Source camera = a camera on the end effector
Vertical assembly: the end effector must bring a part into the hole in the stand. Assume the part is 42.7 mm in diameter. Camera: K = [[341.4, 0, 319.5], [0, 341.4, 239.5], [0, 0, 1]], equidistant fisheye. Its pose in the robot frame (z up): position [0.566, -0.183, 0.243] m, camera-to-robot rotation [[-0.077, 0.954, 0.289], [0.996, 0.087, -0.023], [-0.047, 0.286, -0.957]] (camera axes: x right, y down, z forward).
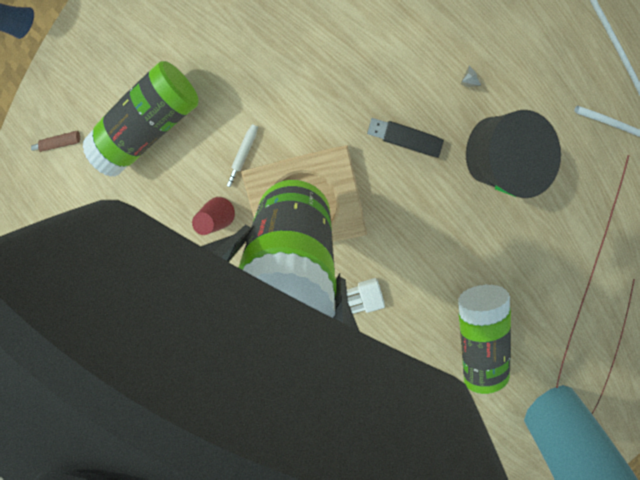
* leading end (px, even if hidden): (294, 212)
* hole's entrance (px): (303, 206)
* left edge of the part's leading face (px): (262, 212)
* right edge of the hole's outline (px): (336, 206)
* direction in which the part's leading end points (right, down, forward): [-0.01, -0.53, 0.85]
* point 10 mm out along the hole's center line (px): (301, 209)

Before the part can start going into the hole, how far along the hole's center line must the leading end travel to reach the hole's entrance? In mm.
Hard to tell from nearly end-on: probably 12 to 36 mm. A side view would help.
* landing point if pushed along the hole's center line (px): (300, 202)
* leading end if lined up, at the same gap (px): (298, 216)

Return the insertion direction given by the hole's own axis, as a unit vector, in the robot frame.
[0.00, 0.00, -1.00]

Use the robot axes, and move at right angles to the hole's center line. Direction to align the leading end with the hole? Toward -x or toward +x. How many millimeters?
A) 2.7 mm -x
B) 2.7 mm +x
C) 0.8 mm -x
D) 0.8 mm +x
B

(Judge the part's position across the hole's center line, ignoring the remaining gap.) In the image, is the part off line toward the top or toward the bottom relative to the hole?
Toward the top

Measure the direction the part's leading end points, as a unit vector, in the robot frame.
[-0.26, -0.07, -0.96]

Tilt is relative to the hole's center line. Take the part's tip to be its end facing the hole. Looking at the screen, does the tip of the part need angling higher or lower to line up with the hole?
Lower

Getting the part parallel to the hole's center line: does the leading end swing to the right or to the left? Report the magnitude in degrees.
3 degrees right

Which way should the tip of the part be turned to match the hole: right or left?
Right

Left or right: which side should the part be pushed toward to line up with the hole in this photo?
right
